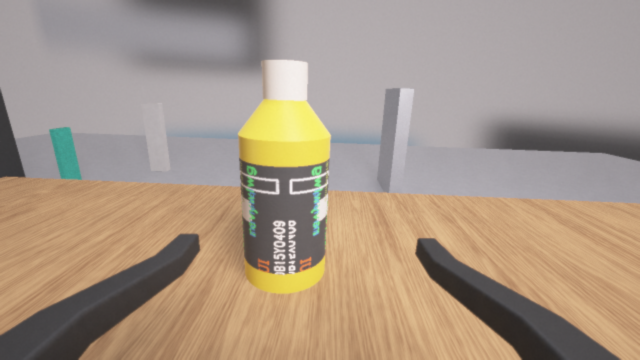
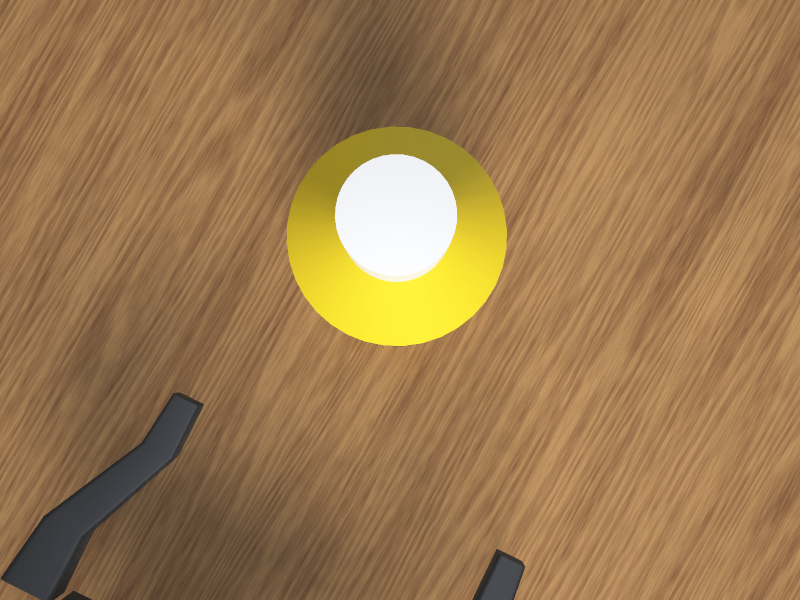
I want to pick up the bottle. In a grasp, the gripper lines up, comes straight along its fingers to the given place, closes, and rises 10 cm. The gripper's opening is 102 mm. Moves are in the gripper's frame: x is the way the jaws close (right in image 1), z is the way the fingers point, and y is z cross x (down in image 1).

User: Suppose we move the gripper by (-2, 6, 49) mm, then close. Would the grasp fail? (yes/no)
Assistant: yes
